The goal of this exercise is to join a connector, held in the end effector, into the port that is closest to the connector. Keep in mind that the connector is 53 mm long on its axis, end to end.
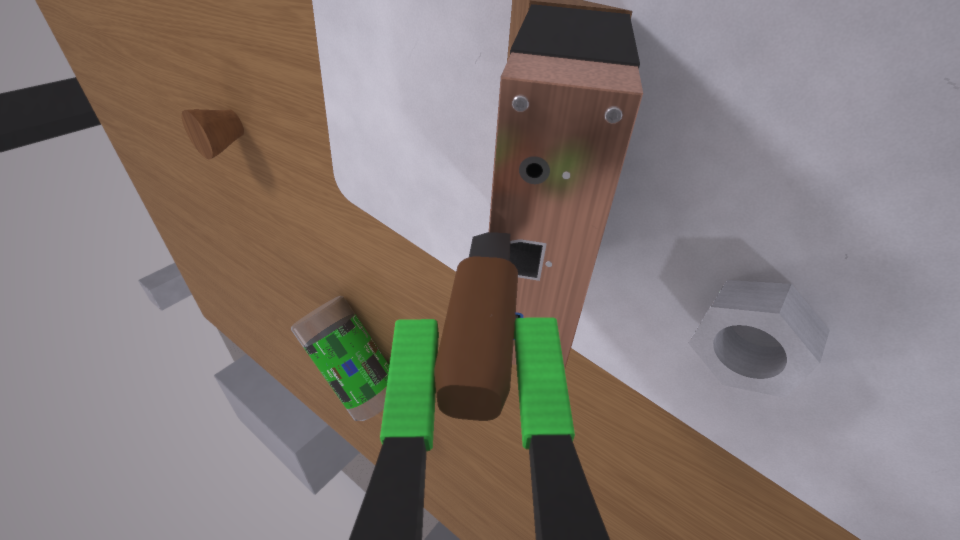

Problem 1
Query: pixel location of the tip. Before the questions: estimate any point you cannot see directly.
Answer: (491, 249)

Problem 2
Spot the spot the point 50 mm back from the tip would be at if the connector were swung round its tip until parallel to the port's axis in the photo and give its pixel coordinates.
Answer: (453, 388)

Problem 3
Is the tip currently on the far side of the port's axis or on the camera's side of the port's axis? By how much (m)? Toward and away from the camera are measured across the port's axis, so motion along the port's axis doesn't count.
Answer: Camera's side, 0.0045 m

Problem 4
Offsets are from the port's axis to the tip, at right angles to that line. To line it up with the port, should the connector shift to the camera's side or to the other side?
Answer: the other side

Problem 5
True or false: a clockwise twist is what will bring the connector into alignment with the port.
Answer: True

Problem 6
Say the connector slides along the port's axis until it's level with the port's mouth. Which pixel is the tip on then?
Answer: (493, 241)

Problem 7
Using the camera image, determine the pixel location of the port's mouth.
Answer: (521, 259)

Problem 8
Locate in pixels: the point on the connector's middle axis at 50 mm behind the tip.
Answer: (470, 390)

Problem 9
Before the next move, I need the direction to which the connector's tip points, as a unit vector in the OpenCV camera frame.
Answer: [0.11, -0.66, 0.75]

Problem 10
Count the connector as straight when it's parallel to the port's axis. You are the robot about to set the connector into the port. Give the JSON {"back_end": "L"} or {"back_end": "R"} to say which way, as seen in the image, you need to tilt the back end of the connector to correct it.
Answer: {"back_end": "L"}

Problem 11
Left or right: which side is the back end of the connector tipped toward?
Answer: Right
